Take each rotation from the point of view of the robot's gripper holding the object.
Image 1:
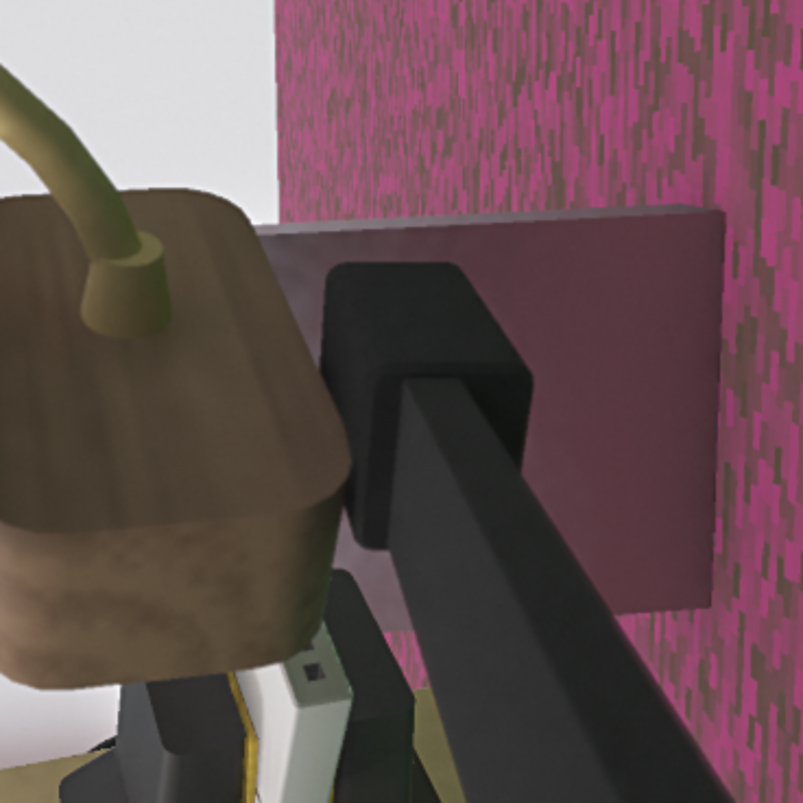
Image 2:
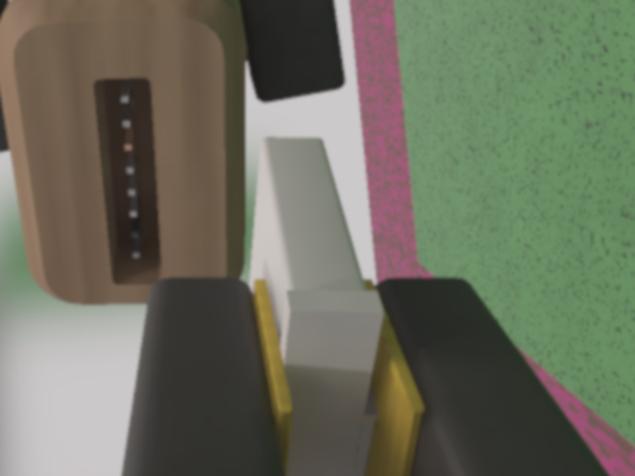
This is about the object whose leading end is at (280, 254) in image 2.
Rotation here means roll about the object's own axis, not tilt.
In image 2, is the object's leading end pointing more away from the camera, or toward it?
Away
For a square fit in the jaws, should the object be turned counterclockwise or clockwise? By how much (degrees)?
0 degrees
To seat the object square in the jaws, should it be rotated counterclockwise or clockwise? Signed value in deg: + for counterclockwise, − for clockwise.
0
